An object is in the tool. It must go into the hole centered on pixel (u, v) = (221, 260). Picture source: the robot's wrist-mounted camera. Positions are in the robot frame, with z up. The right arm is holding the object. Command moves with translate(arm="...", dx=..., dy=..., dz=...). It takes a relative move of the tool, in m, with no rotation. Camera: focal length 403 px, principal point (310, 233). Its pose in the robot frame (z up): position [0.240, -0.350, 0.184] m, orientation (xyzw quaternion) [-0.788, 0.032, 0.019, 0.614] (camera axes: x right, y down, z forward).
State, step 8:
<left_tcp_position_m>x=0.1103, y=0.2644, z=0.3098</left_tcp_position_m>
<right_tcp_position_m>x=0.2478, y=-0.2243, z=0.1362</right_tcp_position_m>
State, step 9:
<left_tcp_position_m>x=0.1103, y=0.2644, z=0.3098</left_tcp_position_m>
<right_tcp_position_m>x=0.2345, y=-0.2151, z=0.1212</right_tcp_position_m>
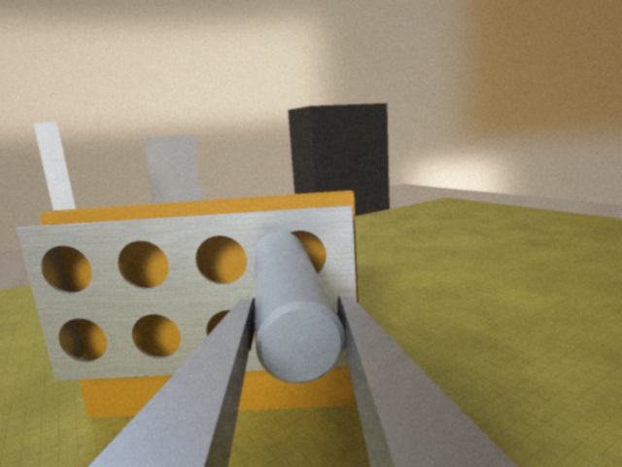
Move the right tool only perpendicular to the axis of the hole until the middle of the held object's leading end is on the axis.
translate(arm="right", dx=-0.0332, dy=0.0016, dz=-0.0019)
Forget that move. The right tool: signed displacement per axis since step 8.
x=-0.0133, y=0.0092, z=-0.0150
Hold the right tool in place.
translate(arm="right", dx=0.0000, dy=0.0000, dz=0.0000)
